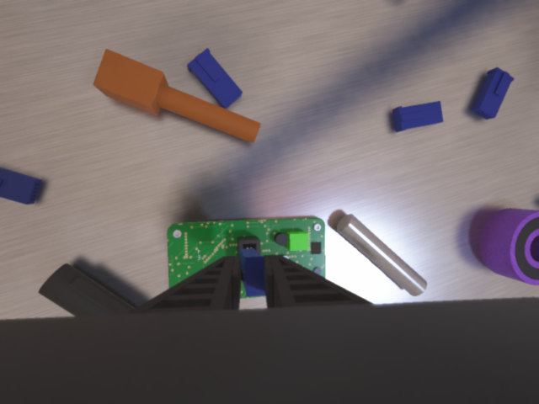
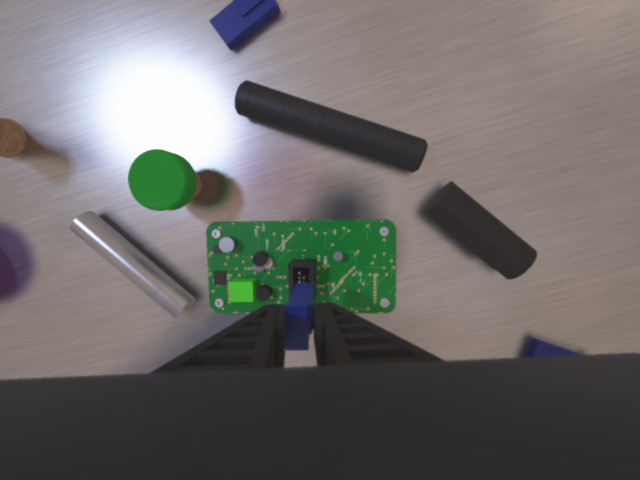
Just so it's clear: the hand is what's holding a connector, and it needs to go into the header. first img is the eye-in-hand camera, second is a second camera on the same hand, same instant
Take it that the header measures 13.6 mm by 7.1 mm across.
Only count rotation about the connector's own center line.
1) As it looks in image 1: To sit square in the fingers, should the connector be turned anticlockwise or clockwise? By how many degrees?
1° clockwise
